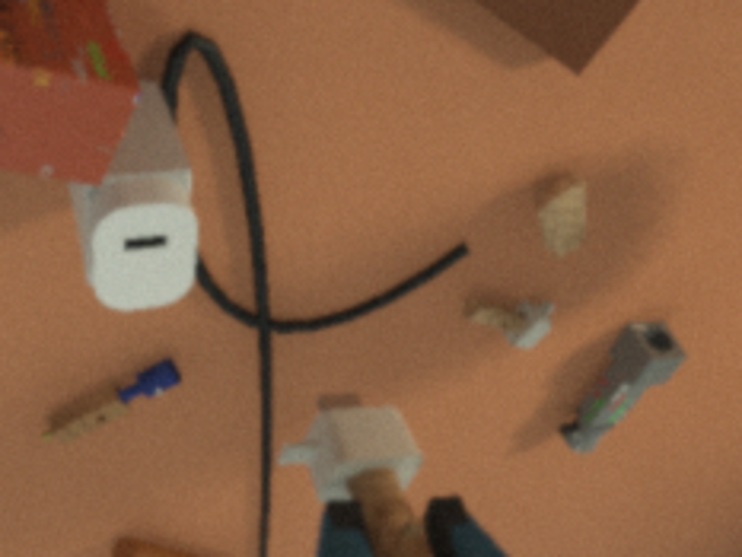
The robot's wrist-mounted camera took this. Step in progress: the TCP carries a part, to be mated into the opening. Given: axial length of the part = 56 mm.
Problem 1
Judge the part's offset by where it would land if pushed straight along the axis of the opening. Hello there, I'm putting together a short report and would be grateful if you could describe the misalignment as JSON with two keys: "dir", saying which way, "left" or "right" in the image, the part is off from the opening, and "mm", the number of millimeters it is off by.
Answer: {"dir": "right", "mm": 28.5}

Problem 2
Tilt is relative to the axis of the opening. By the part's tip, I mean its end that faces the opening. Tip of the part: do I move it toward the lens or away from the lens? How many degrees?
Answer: Toward the lens, 3°
